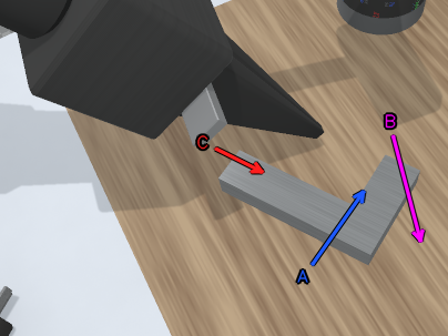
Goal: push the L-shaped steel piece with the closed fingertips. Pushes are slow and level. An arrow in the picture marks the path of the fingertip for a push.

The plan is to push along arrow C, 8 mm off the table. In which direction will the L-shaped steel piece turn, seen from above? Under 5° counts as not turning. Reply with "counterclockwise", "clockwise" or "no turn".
no turn
